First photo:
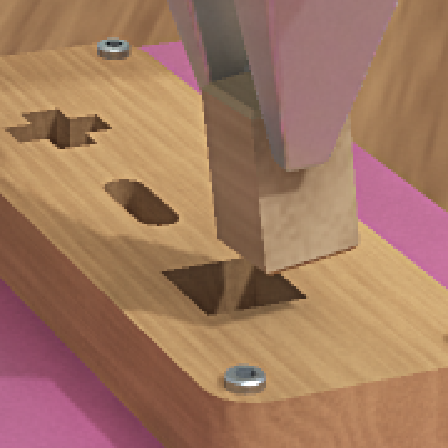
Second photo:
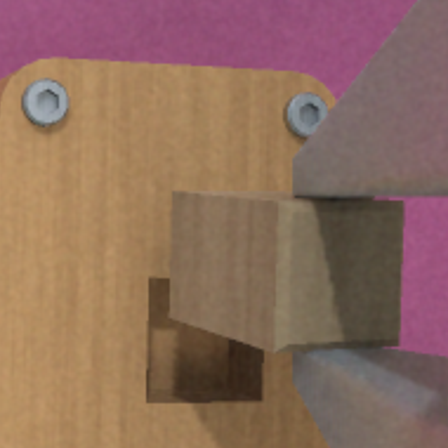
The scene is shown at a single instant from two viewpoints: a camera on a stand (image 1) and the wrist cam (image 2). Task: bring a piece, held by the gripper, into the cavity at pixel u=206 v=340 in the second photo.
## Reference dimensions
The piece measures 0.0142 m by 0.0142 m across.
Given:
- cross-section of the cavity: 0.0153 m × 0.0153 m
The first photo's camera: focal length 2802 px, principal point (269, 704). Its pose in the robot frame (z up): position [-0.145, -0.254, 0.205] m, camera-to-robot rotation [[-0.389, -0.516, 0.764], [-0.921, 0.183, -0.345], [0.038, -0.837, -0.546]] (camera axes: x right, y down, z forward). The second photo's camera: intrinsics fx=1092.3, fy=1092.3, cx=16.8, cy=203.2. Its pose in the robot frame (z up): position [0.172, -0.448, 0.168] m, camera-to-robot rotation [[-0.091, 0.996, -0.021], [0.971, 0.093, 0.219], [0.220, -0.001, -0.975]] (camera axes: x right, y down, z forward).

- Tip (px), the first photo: (288, 247)
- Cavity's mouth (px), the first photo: (233, 284)
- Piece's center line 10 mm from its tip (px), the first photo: (282, 178)
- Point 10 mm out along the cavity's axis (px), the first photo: (235, 217)
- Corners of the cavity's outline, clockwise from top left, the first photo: (160, 271), (258, 254), (308, 297), (207, 315)
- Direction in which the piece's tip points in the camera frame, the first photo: [0.09, 0.83, 0.55]
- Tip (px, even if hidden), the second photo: (222, 252)
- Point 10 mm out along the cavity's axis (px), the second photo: (240, 351)
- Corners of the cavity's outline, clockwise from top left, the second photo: (149, 277), (265, 278), (262, 401), (145, 403)
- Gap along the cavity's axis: 10 mm
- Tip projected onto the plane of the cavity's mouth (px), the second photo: (190, 249)
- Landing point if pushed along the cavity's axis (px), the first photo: (285, 314)
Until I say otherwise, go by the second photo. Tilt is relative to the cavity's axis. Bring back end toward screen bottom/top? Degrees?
Toward screen top, 2°
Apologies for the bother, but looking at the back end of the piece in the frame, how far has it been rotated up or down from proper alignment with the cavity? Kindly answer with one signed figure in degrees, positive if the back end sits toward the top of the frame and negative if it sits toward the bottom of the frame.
-2°
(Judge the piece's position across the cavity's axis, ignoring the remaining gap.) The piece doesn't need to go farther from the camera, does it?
Yes, it does.
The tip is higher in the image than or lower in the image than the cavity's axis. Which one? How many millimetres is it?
11 mm higher
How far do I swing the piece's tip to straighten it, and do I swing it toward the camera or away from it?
7°, away from the camera
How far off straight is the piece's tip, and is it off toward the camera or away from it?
7°, toward the camera
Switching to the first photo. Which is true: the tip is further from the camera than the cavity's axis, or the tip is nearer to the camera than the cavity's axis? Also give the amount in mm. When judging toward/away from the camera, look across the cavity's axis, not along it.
9 mm nearer
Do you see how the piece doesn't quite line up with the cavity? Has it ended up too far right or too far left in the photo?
It's ended up too far right.
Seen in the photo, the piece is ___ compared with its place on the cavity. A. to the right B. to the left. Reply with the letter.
A
